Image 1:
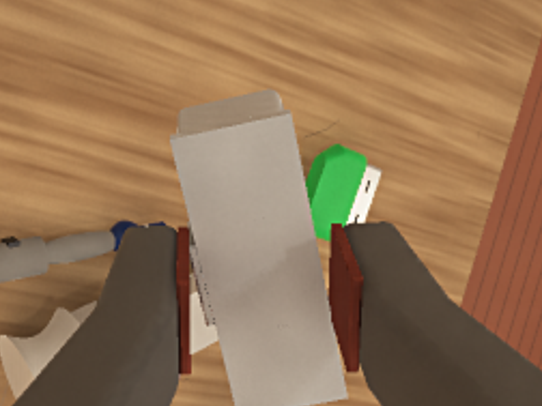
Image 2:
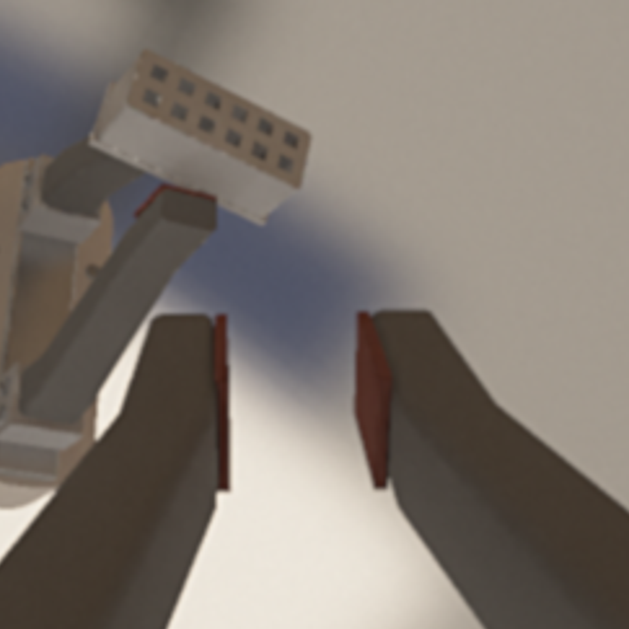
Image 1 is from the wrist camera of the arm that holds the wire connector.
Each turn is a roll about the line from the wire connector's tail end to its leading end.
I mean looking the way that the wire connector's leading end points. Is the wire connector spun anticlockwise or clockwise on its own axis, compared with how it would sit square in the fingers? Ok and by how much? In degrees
12° anticlockwise
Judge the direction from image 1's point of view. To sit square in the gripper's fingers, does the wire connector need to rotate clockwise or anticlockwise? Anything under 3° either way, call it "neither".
Clockwise
